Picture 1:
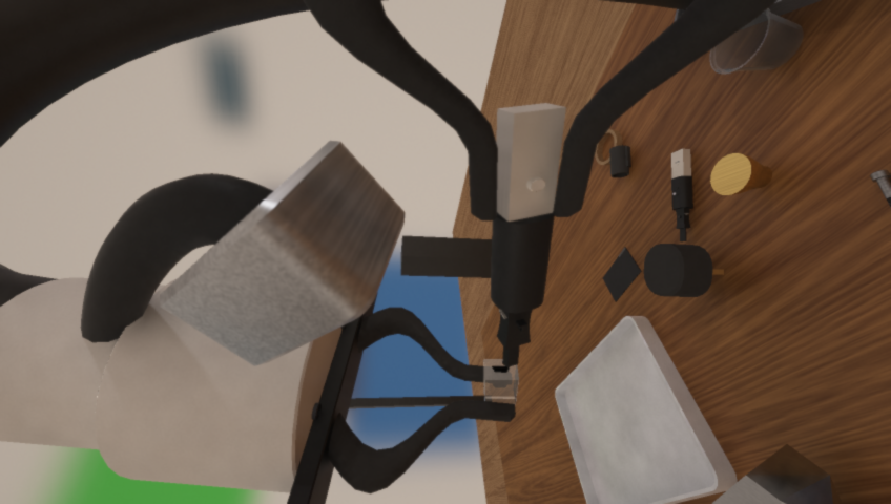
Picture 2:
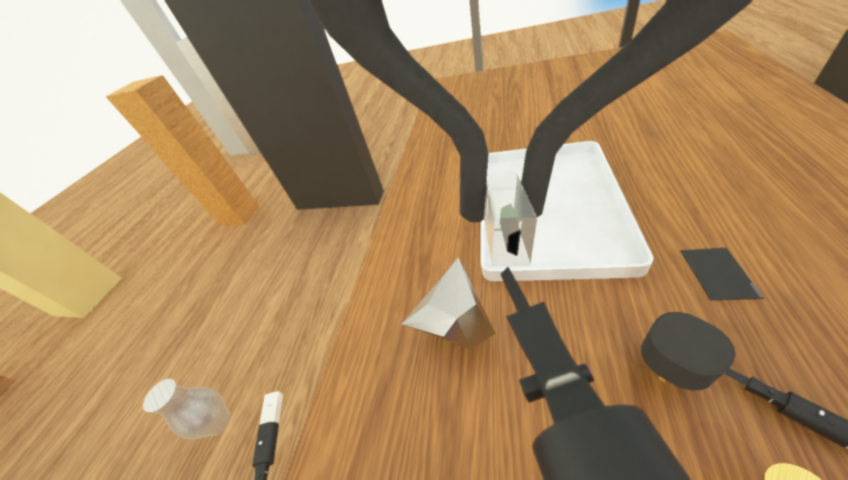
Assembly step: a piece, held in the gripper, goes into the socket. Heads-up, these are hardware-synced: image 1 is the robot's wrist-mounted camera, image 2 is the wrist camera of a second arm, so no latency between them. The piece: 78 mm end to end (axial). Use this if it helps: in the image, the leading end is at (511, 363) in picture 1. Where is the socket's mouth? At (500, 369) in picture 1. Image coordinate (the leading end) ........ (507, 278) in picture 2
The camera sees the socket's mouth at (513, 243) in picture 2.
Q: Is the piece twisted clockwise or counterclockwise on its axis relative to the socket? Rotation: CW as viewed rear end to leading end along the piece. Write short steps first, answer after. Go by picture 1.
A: Across its leading end, its midline runs from (503, 366) to (519, 361)
Matched to the socket, that would run from (502, 363) to (520, 363)
So it's rolled about 22° counterclockwise
Answer: counterclockwise
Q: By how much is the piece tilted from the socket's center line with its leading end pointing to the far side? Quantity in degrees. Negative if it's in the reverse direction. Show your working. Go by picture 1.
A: Leading end at (511, 363)
50 mm back along its center line: (521, 228)
If it were straight, that would be at (521, 251)
The difference has a component of 25.9 px to the far side
At about 2.68 px/mm, that's 25.9 / 2.68 = 9.7 mm
Its rear end leans asin(9.7 / 50) = 11° that way, so its leading end points to the near side
Answer: -11
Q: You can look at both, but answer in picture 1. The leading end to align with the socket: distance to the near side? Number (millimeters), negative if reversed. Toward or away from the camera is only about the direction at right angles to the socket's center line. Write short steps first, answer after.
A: Picture 1: leading end at (511, 363), socket at (500, 369)
Picture 2: leading end at (507, 278), socket at (513, 243)
Let g be the gap along the axis, d the offset away from picture 1's camera, and s the offset to the right in picture 1
s ≈ 3.4 mm
In picture 1 it looks 2.1 mm out along the axis: 0.48 g + 0.88 d - 0.02 s = 2.1
In picture 2 it looks -2.7 mm across the axis (right is positive): 0.9 d - 0.44 s = -2.7
Solving: g = 7.0 mm, d = -1.3 mm
Answer: -1.3
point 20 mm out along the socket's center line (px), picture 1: (502, 336)
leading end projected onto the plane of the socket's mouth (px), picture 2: (502, 256)
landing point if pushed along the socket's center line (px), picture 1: (510, 374)
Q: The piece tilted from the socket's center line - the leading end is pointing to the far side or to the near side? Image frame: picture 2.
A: near side
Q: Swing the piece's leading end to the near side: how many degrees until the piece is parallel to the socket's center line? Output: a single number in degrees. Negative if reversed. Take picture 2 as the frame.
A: -4
